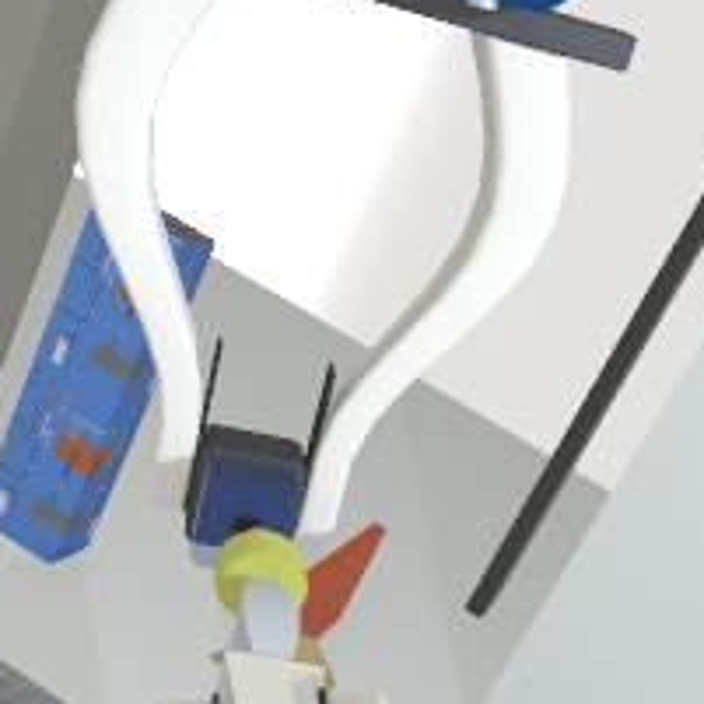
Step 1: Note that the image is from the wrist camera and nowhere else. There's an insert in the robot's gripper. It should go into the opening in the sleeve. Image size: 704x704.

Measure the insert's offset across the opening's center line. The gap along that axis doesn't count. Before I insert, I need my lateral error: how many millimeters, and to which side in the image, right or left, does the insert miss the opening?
2 mm, right
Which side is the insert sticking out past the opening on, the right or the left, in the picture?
right
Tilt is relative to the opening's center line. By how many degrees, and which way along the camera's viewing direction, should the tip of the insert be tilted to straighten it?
4° toward the camera
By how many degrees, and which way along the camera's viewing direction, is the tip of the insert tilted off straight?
4° away from the camera
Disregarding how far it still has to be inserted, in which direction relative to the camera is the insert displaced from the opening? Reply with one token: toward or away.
toward
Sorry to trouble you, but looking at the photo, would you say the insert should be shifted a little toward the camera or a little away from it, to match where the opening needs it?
away
